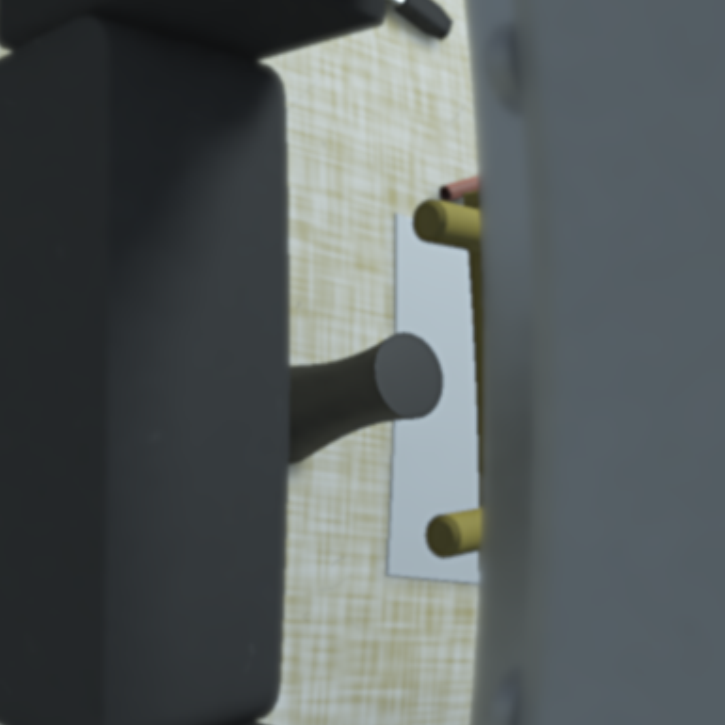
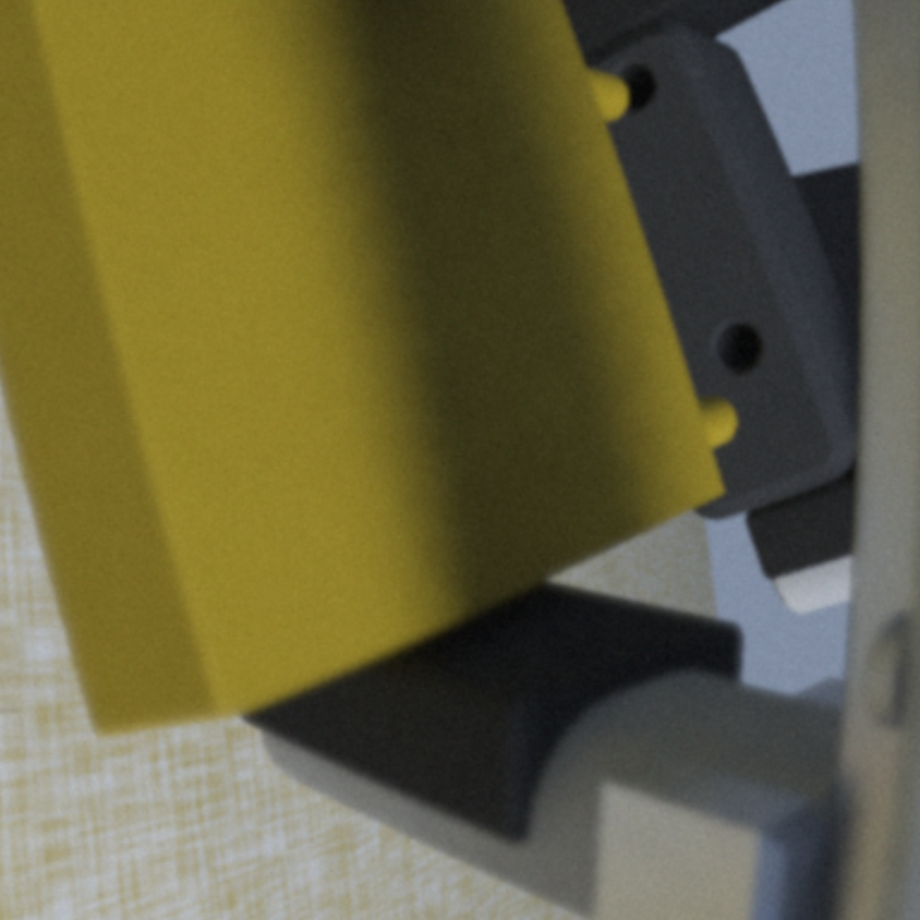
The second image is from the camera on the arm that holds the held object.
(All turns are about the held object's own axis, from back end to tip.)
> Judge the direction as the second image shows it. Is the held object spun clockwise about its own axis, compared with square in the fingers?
no
